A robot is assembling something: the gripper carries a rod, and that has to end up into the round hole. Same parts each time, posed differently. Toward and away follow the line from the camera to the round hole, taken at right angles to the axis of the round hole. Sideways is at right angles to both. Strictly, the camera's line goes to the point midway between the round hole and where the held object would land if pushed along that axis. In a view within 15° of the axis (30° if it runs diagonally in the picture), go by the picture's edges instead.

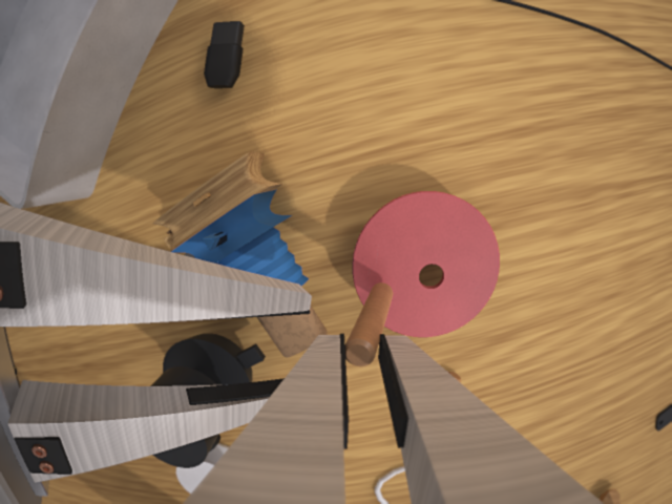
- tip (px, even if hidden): (382, 292)
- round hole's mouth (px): (431, 276)
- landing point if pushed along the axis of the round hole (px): (381, 289)

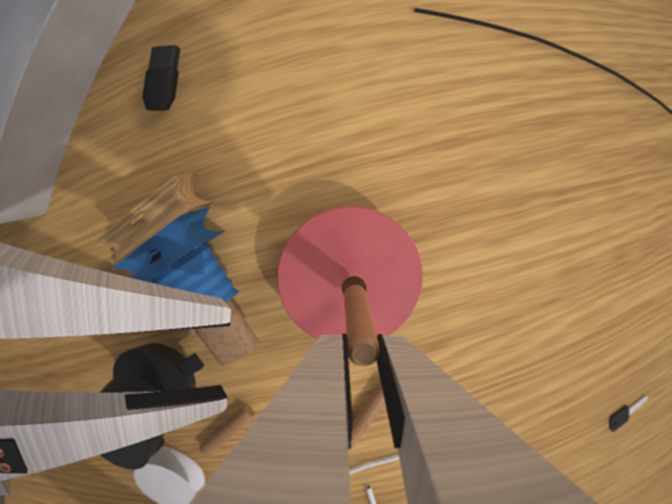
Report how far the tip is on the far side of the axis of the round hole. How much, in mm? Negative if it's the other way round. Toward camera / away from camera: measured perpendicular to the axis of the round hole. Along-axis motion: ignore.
0.0
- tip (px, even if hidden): (354, 294)
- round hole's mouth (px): (353, 288)
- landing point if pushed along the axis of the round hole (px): (353, 288)

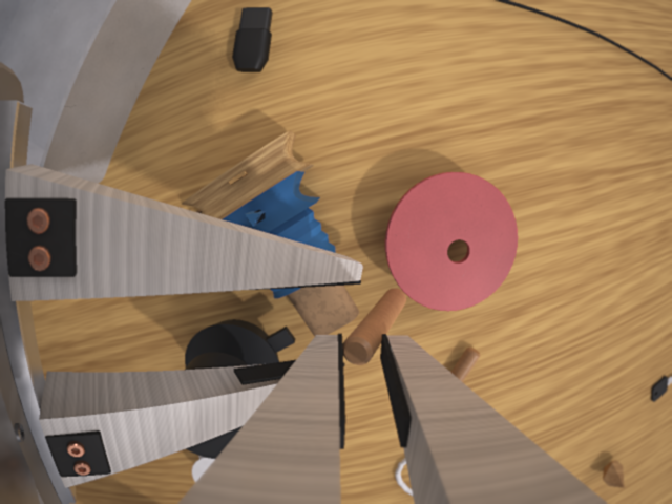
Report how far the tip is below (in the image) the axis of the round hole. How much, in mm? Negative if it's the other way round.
15.8
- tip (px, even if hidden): (395, 297)
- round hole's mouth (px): (458, 251)
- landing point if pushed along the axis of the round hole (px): (390, 287)

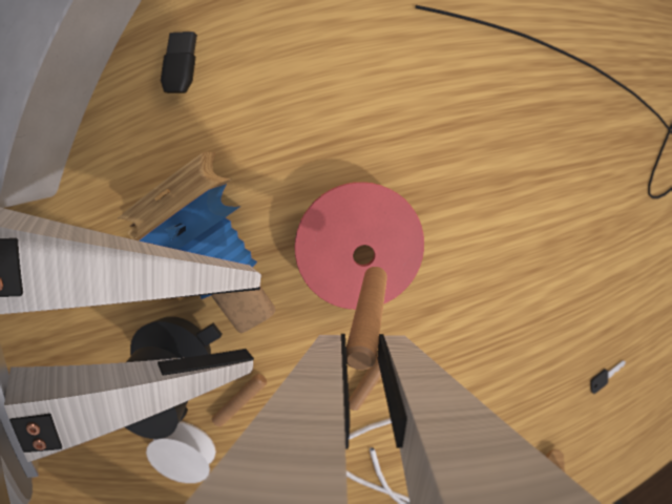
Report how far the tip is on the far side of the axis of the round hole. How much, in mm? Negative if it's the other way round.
-0.4
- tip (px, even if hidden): (375, 275)
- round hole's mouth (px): (364, 255)
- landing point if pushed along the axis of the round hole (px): (364, 254)

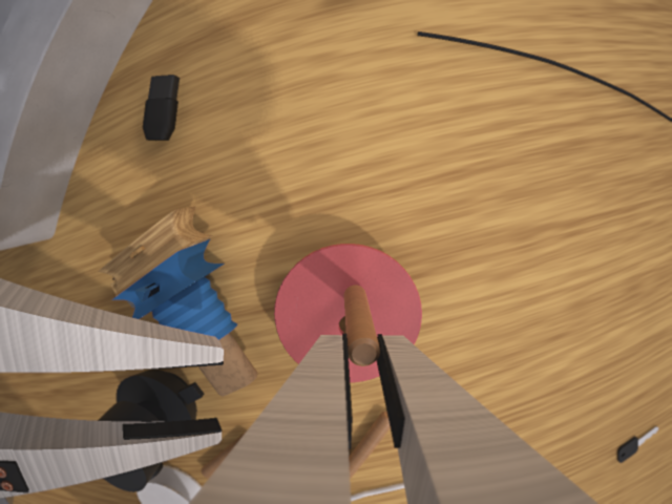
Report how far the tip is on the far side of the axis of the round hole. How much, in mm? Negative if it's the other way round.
-14.4
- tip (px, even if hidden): (354, 294)
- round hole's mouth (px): (351, 326)
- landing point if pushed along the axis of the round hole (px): (354, 293)

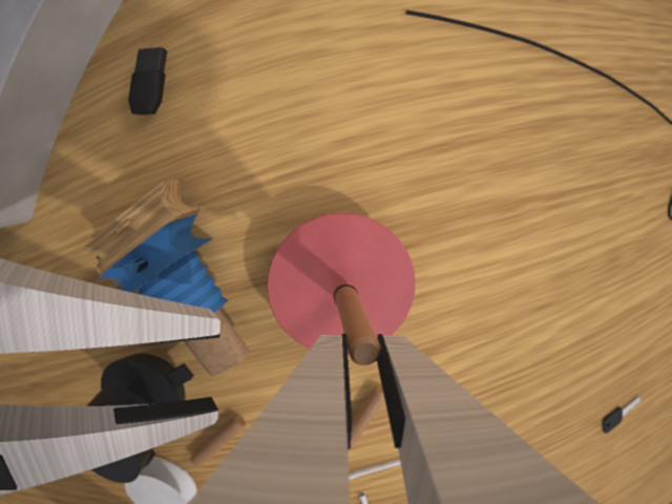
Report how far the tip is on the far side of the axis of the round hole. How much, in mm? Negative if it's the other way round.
-1.6
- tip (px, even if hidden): (346, 296)
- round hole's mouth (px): (345, 296)
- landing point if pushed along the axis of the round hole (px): (345, 292)

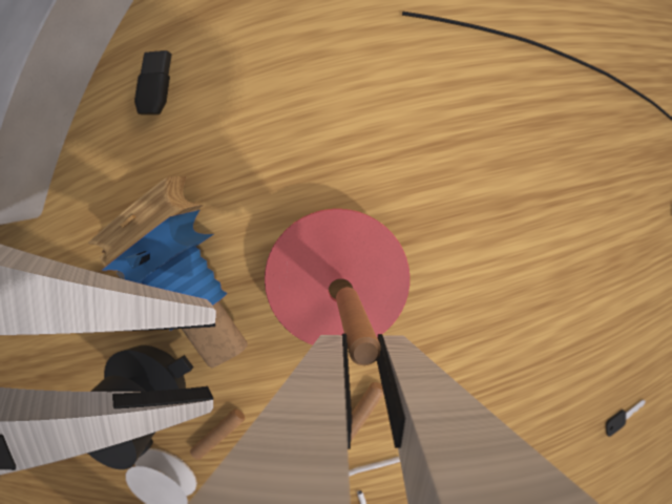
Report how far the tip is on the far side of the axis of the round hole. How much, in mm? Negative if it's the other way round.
0.3
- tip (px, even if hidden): (346, 297)
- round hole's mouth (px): (340, 290)
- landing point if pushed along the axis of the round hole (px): (346, 291)

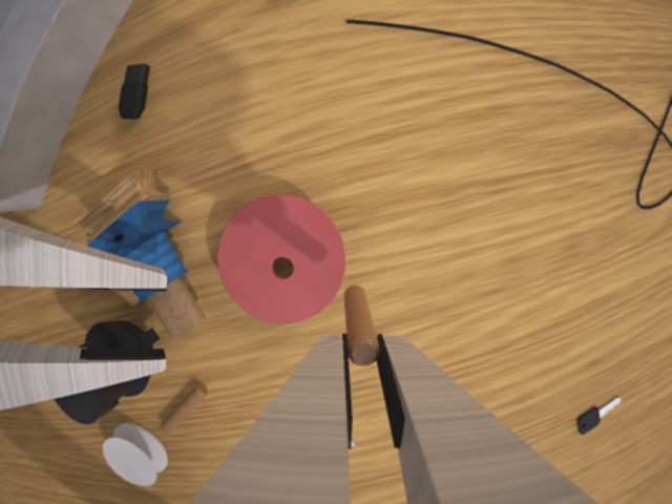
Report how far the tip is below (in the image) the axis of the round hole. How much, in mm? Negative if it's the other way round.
5.8
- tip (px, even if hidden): (354, 294)
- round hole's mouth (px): (282, 268)
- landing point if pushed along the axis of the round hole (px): (353, 280)
